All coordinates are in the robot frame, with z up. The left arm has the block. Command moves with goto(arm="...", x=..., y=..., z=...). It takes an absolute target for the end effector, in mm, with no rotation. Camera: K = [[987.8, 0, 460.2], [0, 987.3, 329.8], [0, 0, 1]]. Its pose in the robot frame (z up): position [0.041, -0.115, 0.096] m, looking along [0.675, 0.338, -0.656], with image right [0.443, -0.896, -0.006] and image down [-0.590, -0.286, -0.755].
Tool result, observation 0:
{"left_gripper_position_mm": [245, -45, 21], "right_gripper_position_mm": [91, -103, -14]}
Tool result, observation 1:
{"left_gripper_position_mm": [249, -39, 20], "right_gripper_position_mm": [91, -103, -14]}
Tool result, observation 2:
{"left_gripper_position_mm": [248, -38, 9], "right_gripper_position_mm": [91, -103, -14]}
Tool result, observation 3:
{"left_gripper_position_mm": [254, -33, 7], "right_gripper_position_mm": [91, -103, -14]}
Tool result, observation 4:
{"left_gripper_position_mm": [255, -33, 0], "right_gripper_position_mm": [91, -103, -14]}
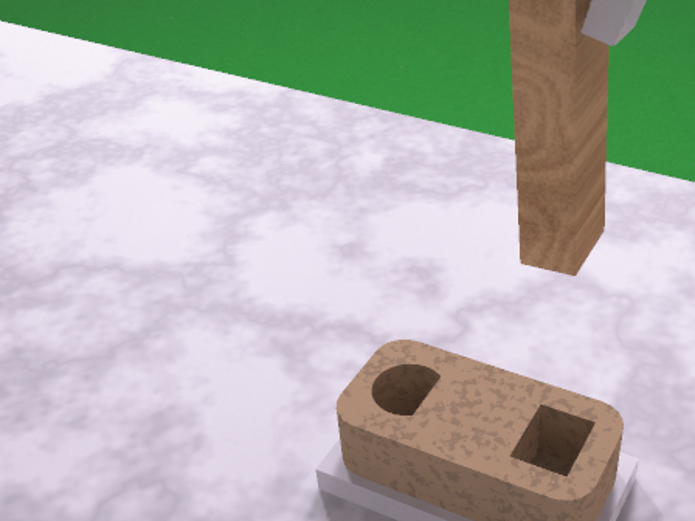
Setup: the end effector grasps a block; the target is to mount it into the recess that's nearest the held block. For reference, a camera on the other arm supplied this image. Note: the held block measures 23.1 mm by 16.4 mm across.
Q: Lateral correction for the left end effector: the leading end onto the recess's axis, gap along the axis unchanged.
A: goto(arm="left", x=260, y=-33, z=0)
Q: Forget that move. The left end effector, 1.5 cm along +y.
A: goto(arm="left", x=255, y=-18, z=0)
